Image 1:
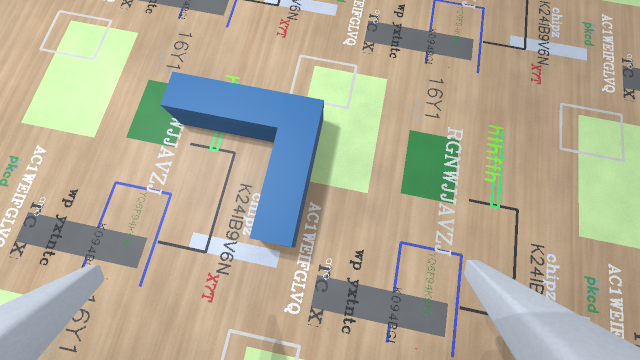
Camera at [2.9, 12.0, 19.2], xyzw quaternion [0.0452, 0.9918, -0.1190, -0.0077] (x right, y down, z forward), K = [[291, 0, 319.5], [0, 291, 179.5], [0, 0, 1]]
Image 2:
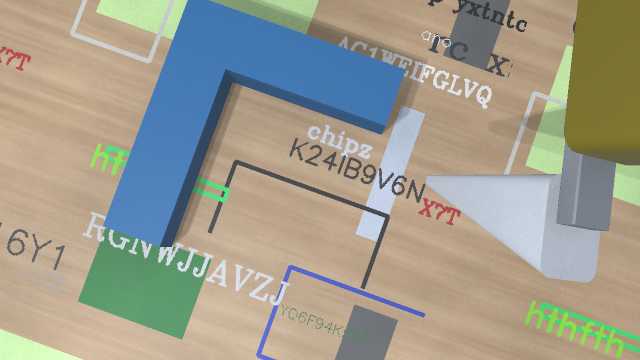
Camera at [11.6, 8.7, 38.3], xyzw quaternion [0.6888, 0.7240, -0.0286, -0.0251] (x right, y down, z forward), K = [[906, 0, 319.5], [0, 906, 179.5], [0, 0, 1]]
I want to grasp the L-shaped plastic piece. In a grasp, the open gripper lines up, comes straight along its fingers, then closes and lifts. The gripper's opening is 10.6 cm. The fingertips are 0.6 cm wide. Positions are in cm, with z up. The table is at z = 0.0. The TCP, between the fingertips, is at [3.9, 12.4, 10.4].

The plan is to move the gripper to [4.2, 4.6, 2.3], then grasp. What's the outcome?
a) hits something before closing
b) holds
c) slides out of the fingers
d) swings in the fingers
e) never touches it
b

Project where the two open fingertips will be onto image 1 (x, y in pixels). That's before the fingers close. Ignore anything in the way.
[201, 131] and [371, 130]
